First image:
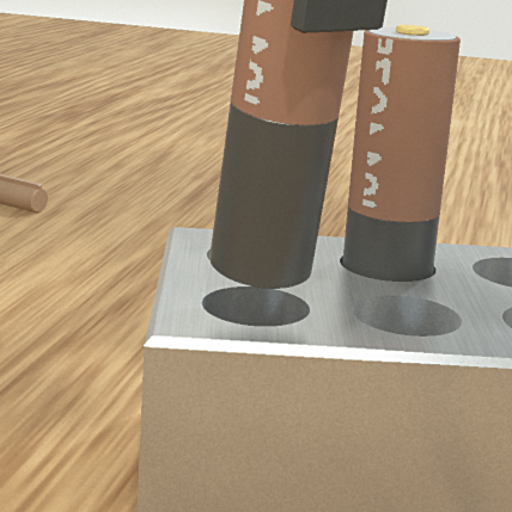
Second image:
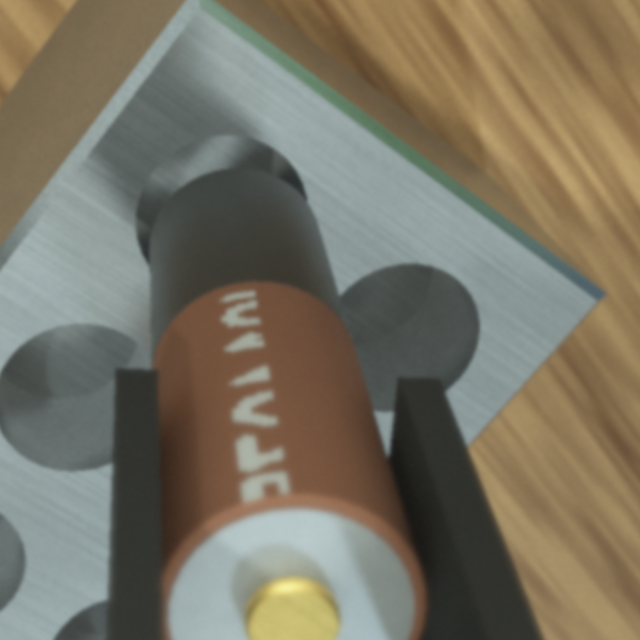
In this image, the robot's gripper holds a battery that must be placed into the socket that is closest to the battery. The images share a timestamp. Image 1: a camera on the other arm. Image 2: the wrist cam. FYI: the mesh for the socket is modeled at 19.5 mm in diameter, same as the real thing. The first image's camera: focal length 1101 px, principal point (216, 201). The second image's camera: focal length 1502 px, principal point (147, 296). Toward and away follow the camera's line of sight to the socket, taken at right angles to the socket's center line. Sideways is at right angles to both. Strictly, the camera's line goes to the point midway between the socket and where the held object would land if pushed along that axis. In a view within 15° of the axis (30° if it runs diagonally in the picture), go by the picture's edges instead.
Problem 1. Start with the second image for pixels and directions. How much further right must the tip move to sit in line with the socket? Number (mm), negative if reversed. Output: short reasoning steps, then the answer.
Tip at (235, 248), socket at (222, 218)
Gap along the axis ≈ 7.5 mm
Pushed straight in, it lands at (222, 221)
Its miss has a component of 1.4 px left
Scale that way ≈ 9.04 px/mm
Offset = 1.4 / 9.04 = 0.2 mm
Answer: 0.2
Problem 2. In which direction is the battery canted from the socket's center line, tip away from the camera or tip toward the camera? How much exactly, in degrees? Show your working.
If it were straight, the battery would be seen about 26° from end-on
It's seen about 22° from end-on
Its rear end leans 26 - 22 = 4° toward the camera, so its tip points away from the camera
Answer: 4° away
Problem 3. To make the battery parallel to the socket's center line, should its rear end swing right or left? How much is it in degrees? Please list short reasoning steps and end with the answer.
Tip at (235, 248)
50 mm back along its center line: (273, 496)
If it were straight, that would be at (361, 502)
The difference has a component of 75.6 px left
At about 13.12 px/mm, that's 75.6 / 13.12 = 5.8 mm
Its rear end leans asin(5.8 / 50) = 7° that way, so its tip points right
Answer: 7° right
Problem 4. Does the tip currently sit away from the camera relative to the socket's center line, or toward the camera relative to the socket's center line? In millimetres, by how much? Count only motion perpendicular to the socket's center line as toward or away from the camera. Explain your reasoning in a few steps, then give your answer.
The second image: tip at (235, 248), socket at (222, 218)
The first image: tip at (260, 265), socket at (255, 305)
Let g be the gap along the axis, d the offset away from the second image's camera, and s the offset to the right in the second image
s ≈ -0.2 mm
In the second image it looks 3.4 mm out along the axis: 0.42 g + 0.91 d = 3.4
In the first image it looks 7.1 mm out along the axis: 0.93 g + 0.33 d + 0.15 s = 7.1
Solving: g = 7.6 mm, d = 0.2 mm
Answer: 0.2 mm away
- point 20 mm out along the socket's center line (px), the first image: (263, 198)
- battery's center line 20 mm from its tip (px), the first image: (276, 161)
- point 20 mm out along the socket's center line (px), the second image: (259, 293)
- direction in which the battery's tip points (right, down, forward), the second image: [0.00, -0.41, 0.91]
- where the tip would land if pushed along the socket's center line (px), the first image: (257, 305)
